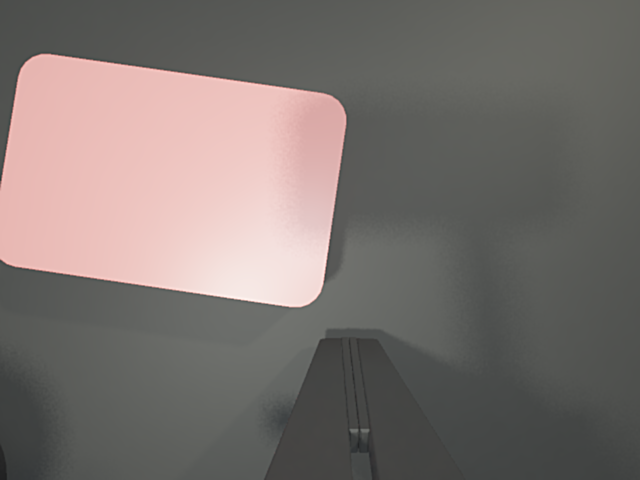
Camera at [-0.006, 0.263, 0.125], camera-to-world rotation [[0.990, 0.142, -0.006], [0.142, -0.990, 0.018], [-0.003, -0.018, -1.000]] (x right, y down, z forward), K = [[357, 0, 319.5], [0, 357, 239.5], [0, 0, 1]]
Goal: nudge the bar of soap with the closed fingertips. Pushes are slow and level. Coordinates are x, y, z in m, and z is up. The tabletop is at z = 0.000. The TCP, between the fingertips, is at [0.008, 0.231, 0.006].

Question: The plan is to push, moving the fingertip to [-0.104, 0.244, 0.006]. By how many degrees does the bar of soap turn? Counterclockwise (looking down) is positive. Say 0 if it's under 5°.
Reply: 0
